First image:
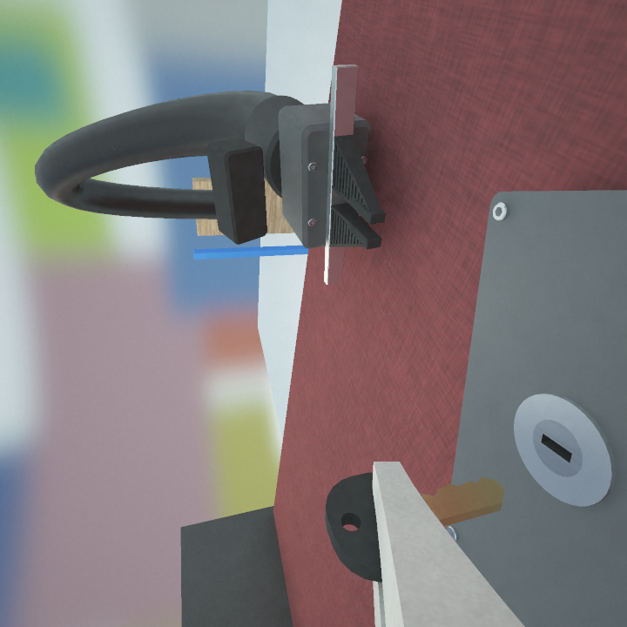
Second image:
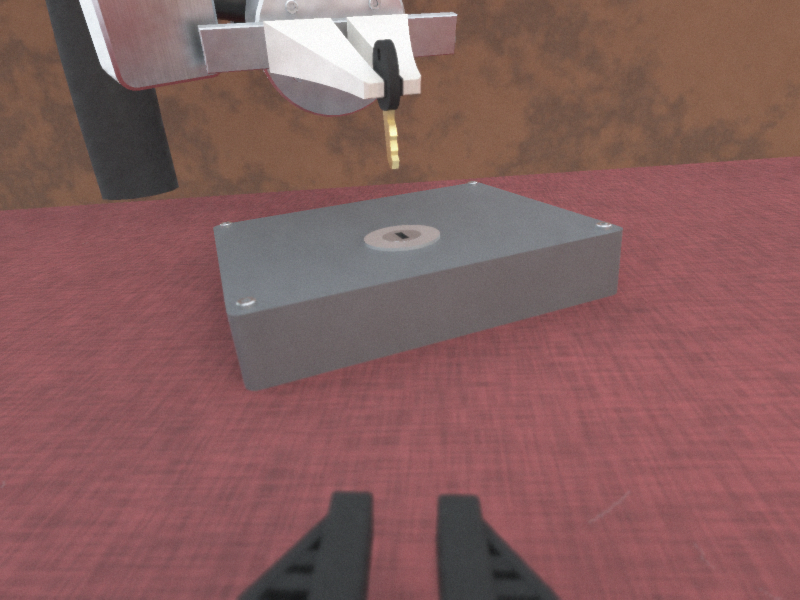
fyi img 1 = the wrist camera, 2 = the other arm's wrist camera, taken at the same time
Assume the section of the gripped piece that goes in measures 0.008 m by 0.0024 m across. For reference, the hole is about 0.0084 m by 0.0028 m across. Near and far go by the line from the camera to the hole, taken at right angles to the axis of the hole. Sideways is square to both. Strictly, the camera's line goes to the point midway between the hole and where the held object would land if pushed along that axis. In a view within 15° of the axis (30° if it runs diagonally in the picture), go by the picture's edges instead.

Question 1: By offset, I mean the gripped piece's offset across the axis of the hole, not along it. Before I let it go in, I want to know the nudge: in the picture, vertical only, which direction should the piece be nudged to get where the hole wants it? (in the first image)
Up

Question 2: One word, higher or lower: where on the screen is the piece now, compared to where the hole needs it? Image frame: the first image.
lower

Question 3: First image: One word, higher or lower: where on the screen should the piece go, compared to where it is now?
higher

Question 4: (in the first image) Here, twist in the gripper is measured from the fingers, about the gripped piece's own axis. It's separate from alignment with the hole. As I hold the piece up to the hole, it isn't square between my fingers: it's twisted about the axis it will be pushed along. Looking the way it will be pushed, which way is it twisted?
Clockwise

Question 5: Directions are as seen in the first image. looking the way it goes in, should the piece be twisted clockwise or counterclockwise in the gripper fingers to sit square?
counterclockwise

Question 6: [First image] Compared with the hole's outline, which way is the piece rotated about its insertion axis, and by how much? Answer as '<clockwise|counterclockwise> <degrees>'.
clockwise 5

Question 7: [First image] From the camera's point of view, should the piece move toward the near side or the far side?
Toward the far side.

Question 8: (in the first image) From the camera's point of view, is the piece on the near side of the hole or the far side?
The near side.
